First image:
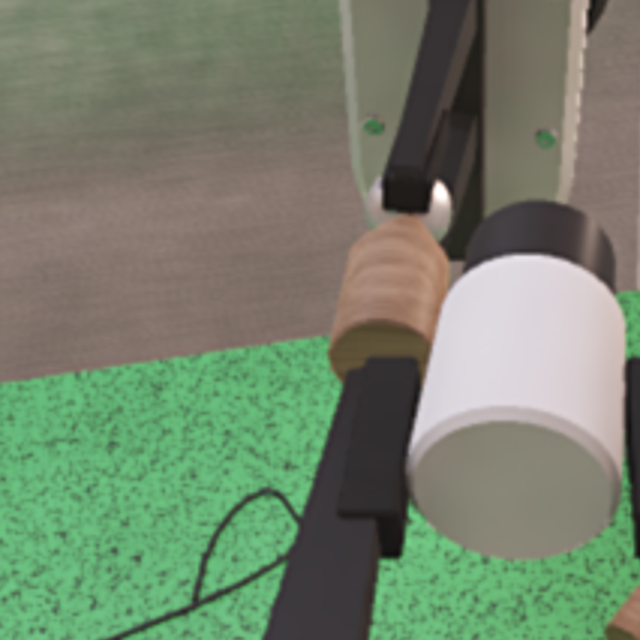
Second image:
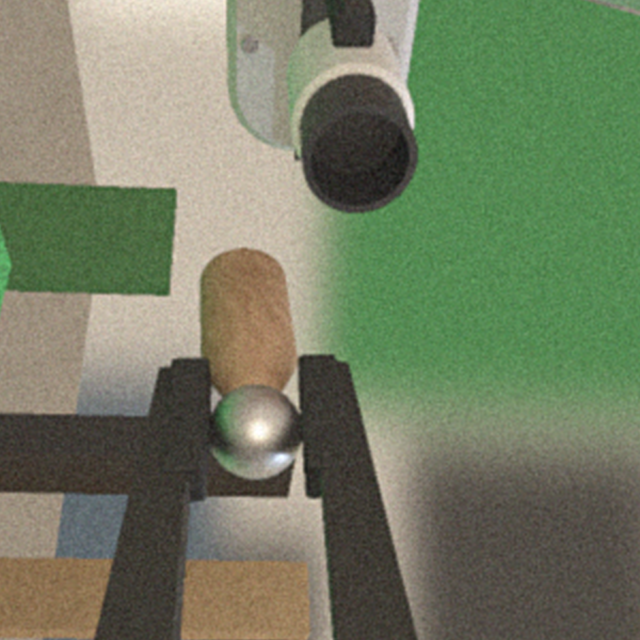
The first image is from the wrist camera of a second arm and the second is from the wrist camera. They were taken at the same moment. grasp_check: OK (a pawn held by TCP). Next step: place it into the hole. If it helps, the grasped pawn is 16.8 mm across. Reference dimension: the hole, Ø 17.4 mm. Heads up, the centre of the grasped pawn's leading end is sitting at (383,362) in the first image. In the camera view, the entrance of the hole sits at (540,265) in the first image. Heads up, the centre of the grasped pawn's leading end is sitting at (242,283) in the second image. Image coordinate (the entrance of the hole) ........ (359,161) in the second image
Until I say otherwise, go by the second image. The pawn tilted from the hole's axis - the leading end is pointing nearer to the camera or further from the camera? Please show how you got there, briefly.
Leading end at (242,283)
30 mm back along its center line: (251,391)
If it were straight, that would be at (240,383)
The difference has a component of 8.9 px further from the camera
At about 4.59 px/mm, that's 8.9 / 4.59 = 1.9 mm
Its tail end leans asin(1.9 / 30) = 4° that way, so its leading end points nearer to the camera
=> nearer

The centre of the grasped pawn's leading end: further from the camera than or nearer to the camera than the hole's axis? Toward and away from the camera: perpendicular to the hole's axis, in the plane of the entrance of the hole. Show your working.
The second image: leading end at (242,283), hole at (359,161)
The first image: leading end at (383,362), hole at (540,265)
Let g be the gap along the axis, d the offset away from the second image's camera, and s the offset to the right in the second image
s ≈ -23.2 mm
In the second image it looks 16.3 mm out along the axis: 0.44 g + 0.89 d + 0.16 s = 16.3
In the first image it looks -17.5 mm out along the axis: 0.56 g + 0.01 d + 0.83 s = -17.5
Solving: g = 2.8 mm, d = 21.1 mm
=> further

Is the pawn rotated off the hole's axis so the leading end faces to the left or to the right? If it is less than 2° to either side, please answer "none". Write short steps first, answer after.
Leading end at (242,283)
30 mm back along its center line: (251,391)
If it were straight, that would be at (240,383)
The difference has a component of 10.6 px to the right
At about 6.01 px/mm, that's 10.6 / 6.01 = 1.8 mm
Its tail end leans asin(1.8 / 30) = 3° that way, so its leading end points to the left
=> left
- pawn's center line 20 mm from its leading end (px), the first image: (397,279)
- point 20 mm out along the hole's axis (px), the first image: (550,189)
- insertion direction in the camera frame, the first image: [-0.07, 0.66, -0.75]
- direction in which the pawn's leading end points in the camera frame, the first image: [-0.01, 0.71, -0.71]
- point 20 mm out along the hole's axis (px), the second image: (372,217)
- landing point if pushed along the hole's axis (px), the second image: (242,275)
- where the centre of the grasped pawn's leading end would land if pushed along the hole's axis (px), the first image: (380,373)
